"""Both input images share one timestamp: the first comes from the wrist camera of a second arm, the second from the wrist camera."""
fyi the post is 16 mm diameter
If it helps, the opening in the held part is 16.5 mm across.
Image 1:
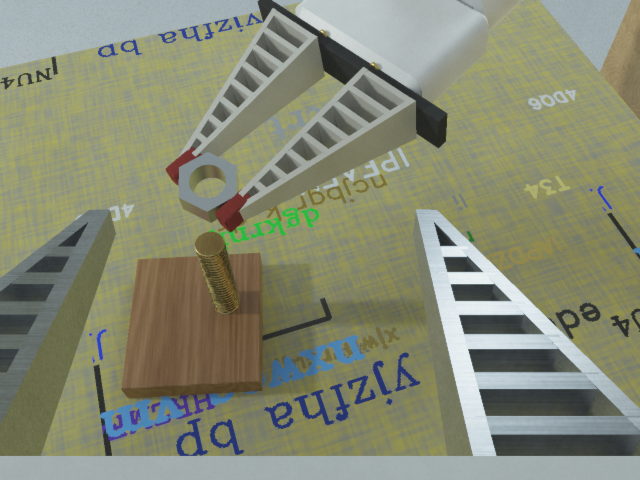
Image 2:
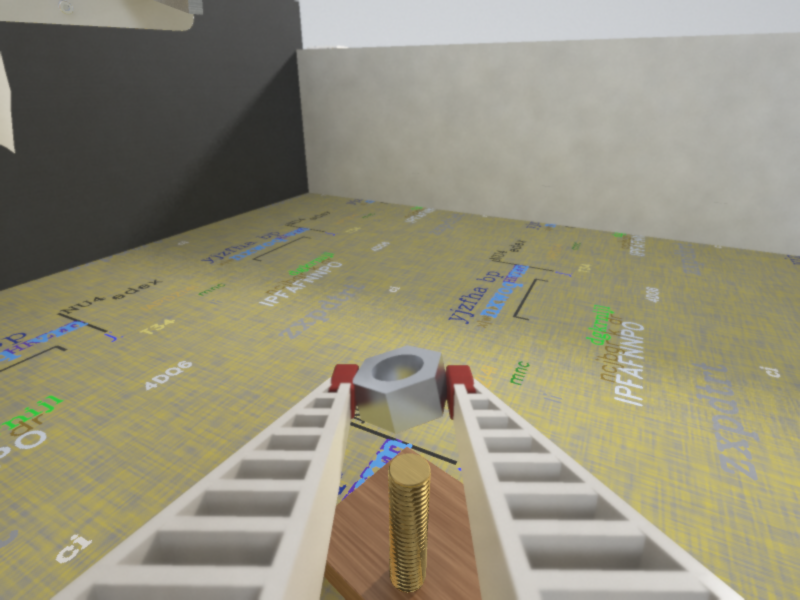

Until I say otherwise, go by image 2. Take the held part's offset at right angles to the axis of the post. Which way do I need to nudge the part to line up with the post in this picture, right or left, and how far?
Right, 1 mm
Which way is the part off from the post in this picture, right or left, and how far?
Left, 1 mm
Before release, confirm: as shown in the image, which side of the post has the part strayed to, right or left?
Left
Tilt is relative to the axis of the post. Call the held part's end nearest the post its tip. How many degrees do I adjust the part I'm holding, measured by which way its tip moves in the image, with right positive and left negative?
-12°
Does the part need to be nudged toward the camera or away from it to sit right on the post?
Away from it
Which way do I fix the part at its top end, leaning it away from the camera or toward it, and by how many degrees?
Toward the camera, 7°
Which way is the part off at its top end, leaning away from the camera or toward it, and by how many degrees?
Away from the camera, 7°
